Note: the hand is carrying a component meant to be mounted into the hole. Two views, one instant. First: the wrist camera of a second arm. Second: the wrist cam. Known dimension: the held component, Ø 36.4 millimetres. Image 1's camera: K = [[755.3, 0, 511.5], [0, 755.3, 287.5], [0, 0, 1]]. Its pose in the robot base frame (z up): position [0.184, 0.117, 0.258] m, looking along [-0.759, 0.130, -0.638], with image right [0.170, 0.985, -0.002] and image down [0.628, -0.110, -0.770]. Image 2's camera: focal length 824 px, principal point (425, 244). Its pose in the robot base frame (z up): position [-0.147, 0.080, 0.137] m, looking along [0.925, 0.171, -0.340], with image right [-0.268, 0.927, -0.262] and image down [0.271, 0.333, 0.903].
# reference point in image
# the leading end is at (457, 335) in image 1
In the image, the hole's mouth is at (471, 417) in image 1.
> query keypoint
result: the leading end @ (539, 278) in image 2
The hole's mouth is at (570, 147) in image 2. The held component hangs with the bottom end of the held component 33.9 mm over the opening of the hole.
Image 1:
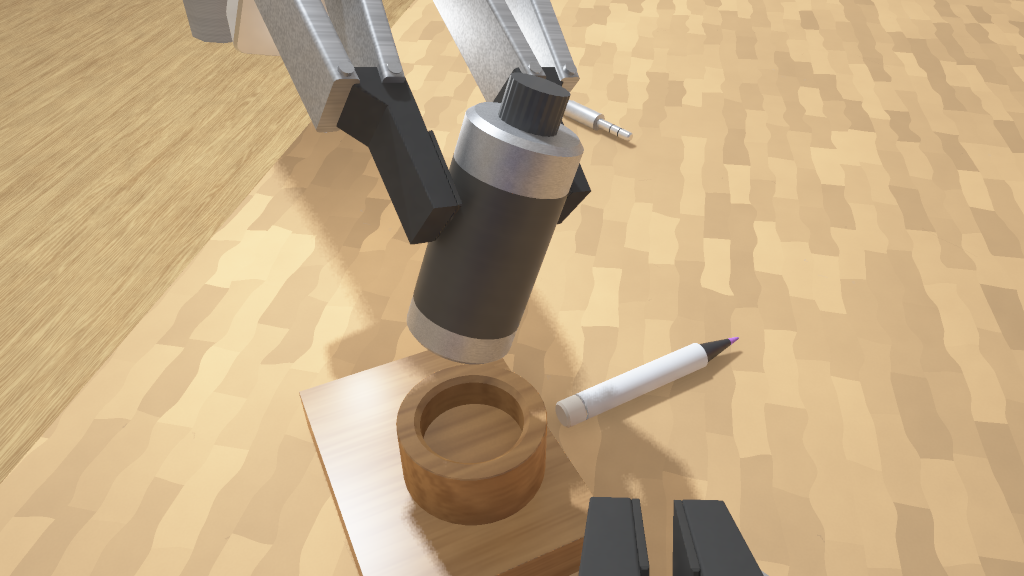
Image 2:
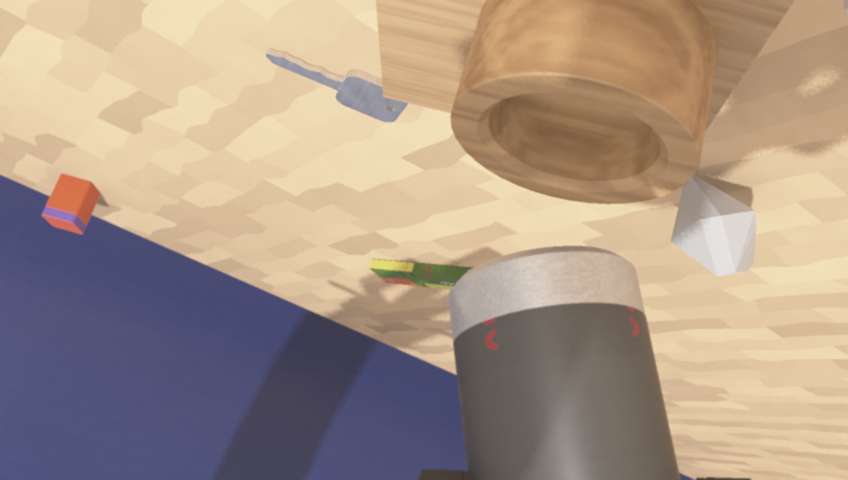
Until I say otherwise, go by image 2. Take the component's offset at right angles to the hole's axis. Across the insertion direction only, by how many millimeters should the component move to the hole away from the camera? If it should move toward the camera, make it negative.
+8 mm

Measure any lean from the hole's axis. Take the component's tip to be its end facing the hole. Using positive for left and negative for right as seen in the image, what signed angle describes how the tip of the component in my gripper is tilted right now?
21°
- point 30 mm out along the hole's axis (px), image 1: (468, 357)
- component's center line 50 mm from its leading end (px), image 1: (501, 203)
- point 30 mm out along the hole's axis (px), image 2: (540, 273)
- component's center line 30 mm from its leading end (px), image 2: (564, 433)
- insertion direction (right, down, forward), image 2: [0.26, -0.90, 0.34]
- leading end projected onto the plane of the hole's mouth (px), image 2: (574, 129)
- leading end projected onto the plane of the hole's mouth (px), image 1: (462, 402)
